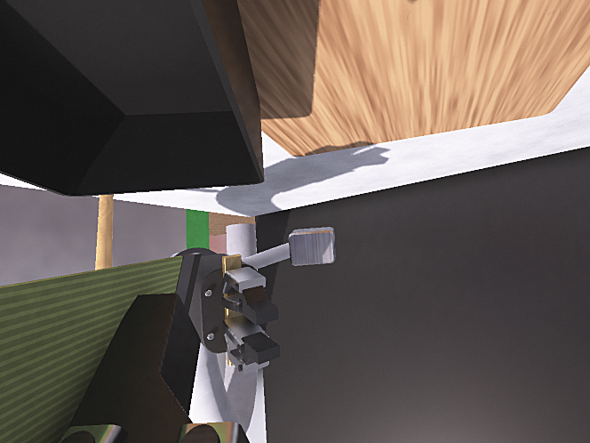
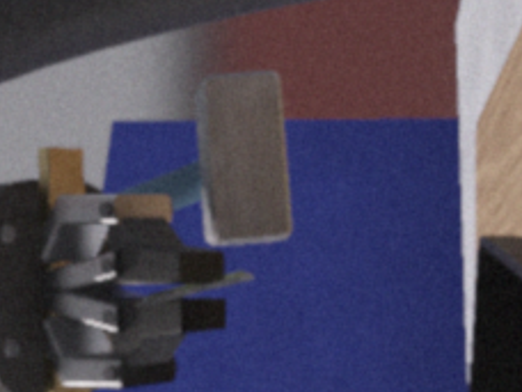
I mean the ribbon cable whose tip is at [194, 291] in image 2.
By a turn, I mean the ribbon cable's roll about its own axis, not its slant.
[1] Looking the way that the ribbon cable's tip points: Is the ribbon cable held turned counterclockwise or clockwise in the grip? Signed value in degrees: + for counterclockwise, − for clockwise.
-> -13
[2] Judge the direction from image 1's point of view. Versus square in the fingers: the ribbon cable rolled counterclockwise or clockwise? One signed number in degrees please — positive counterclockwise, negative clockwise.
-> -13
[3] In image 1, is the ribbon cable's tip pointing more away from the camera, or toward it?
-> away
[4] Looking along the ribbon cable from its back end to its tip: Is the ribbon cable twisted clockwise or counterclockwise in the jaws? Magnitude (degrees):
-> 13° clockwise
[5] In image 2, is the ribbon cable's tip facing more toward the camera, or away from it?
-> toward
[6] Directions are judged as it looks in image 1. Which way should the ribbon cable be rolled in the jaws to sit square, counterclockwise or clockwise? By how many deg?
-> 13° counterclockwise
